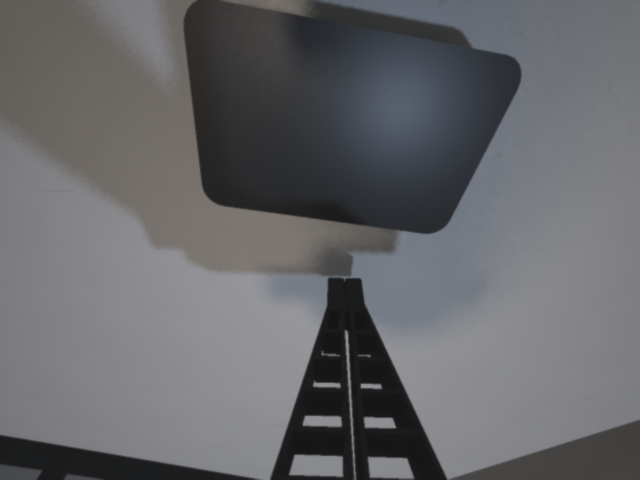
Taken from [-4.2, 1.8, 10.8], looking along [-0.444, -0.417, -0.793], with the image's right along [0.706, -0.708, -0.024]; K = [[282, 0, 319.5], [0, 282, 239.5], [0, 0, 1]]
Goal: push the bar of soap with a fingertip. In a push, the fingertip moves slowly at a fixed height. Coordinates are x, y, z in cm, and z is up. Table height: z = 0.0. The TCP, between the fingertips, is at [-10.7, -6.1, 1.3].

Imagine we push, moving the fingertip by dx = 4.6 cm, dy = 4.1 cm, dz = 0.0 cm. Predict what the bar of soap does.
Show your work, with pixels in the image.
The push goes from [343, 288] to [361, 168].
In the image, it goes mostly up.
The center of mass is at [340, 130].
The push's line passes right of the center of mass.
Pushing up, right of the center of mass, turns it counterclockwise.
Answer: It slides, and turns counterclockwise by about 15° (seen from above).

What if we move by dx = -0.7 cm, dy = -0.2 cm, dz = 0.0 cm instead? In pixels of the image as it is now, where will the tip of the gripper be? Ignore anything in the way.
[336, 296]

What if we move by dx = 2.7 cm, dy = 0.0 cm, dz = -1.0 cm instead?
[385, 244]
